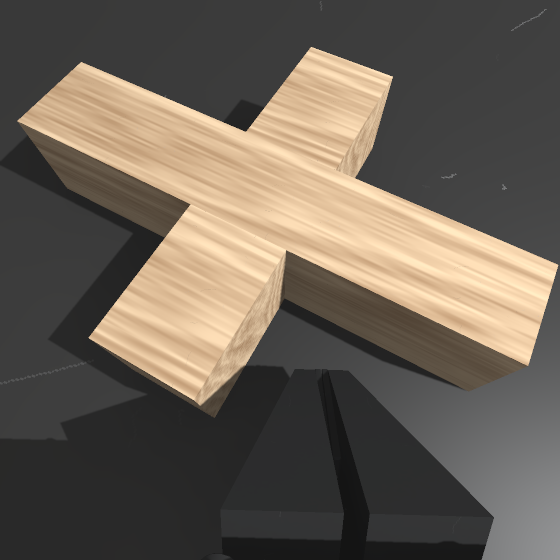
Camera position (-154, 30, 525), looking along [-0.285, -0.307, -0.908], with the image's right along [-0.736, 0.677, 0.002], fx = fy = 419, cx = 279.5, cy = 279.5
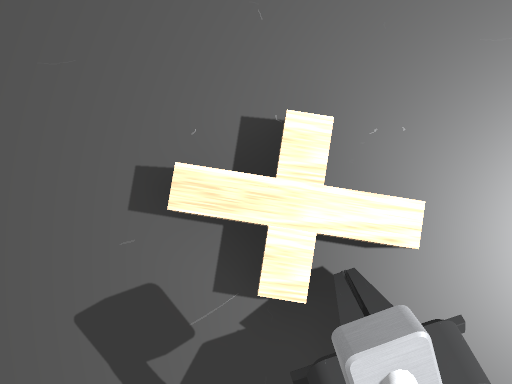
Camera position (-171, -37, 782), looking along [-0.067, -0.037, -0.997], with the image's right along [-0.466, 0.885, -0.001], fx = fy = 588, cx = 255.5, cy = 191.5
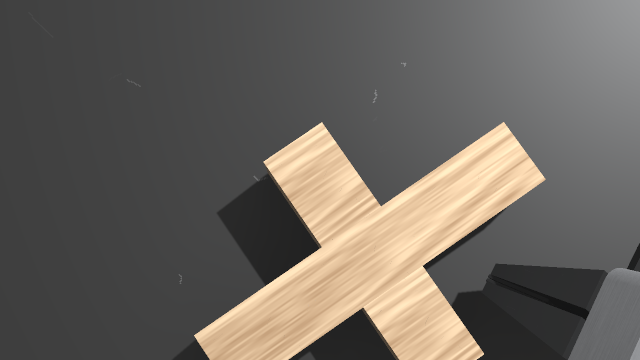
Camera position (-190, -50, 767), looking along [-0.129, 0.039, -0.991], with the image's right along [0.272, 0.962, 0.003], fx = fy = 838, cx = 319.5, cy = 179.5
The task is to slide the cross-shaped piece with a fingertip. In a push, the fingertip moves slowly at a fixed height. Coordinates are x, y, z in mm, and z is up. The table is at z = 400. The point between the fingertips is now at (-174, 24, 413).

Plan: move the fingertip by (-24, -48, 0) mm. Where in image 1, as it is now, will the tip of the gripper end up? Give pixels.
(266, 227)

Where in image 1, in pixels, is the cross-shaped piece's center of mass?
(266, 219)

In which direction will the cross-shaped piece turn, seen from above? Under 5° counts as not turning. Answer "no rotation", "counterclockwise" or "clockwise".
no rotation
